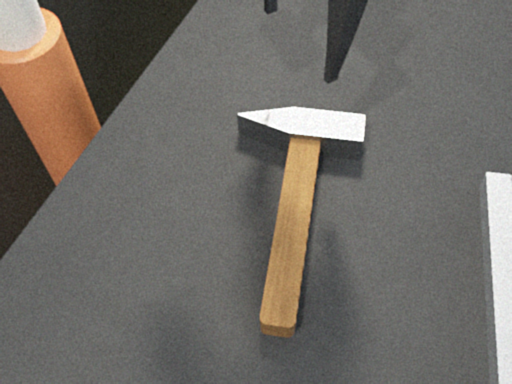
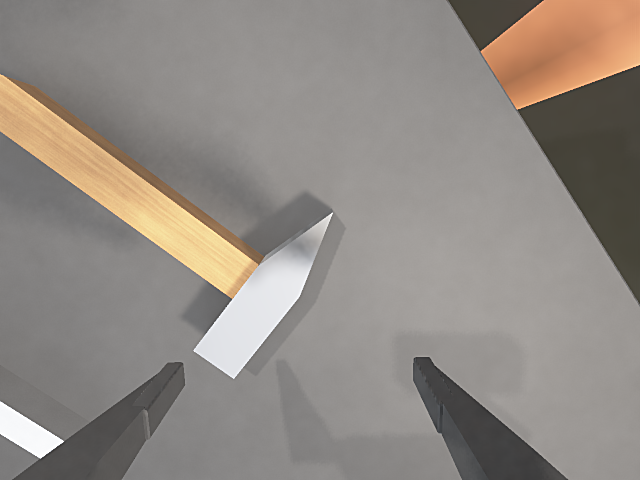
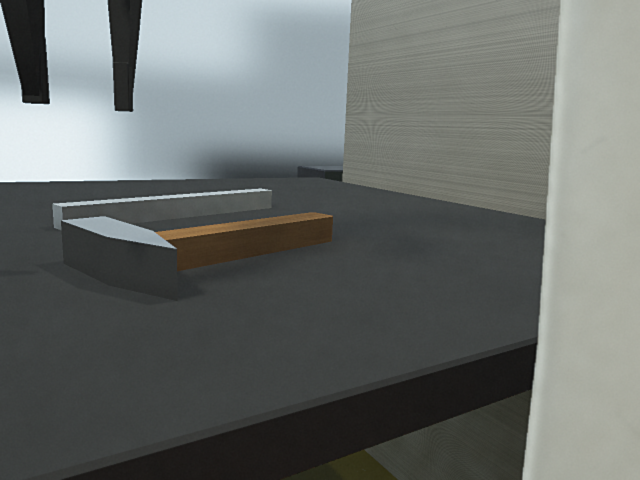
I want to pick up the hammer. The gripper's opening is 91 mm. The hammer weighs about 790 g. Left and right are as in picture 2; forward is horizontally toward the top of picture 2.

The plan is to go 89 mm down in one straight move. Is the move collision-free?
No.
